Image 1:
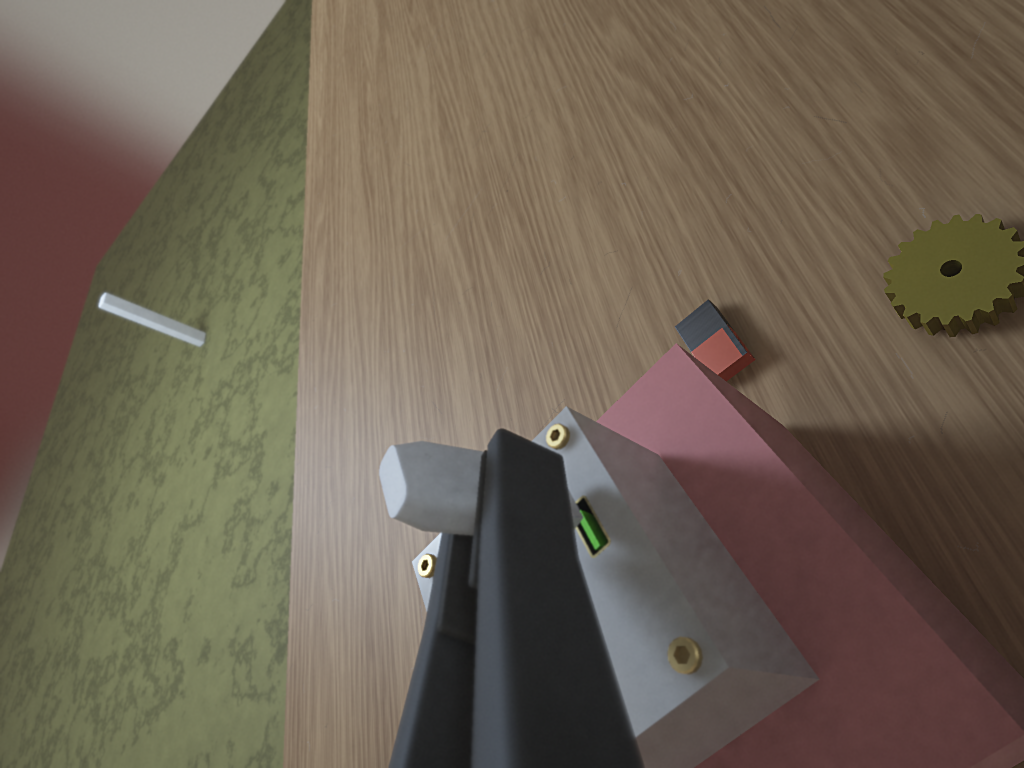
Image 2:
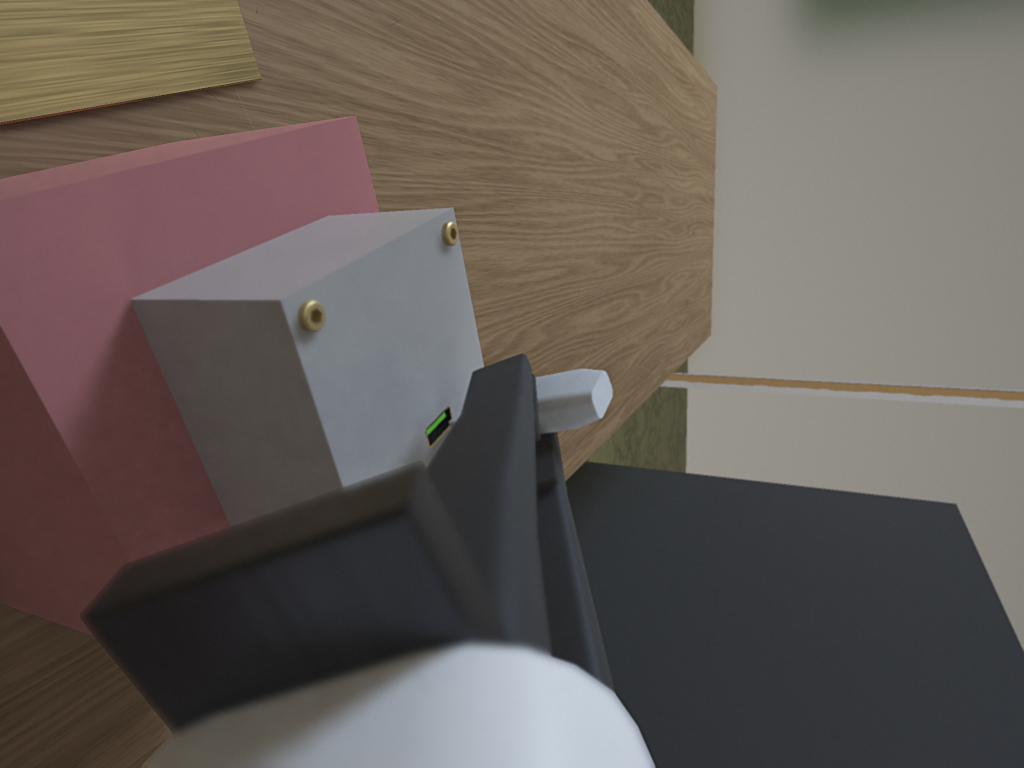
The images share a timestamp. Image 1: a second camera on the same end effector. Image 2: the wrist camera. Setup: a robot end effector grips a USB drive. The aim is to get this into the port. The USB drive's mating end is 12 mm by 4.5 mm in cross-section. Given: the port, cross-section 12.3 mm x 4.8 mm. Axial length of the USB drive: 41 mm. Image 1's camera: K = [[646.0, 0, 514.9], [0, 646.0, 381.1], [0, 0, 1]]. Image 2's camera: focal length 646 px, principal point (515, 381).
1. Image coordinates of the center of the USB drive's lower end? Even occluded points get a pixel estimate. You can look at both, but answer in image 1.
(567, 503)
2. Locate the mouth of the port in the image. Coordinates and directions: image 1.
(588, 525)
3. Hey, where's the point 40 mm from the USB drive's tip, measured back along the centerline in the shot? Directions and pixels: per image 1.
(396, 481)
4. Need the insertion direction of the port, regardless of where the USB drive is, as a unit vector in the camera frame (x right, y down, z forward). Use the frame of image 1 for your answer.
[0.67, 0.35, 0.66]
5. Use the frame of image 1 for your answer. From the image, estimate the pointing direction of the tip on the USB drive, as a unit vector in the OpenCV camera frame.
[0.81, 0.20, 0.54]
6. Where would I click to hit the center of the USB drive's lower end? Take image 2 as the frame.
(461, 417)
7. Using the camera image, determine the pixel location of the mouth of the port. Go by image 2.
(439, 426)
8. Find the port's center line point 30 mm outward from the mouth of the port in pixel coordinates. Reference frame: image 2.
(545, 437)
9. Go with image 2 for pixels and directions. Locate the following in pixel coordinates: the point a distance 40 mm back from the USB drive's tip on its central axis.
(599, 394)
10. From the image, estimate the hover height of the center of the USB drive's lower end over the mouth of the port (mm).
3.8 mm
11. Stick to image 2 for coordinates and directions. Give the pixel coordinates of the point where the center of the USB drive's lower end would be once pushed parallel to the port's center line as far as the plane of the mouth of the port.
(448, 416)
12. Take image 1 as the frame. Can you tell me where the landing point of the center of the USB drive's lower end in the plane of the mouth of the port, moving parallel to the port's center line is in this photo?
(578, 507)
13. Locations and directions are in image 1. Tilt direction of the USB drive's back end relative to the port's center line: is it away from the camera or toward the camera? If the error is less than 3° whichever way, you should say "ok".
Away
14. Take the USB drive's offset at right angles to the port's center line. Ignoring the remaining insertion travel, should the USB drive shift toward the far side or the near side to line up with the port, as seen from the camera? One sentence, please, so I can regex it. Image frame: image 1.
It should shift toward the near side.
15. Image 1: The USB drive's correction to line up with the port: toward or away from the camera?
Toward
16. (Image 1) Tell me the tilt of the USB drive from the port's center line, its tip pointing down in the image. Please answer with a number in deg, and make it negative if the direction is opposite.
-10
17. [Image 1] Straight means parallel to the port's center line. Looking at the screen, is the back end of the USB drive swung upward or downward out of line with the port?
downward
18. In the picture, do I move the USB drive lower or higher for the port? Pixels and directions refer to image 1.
Move it lower in the picture.
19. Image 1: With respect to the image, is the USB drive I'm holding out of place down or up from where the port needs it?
up
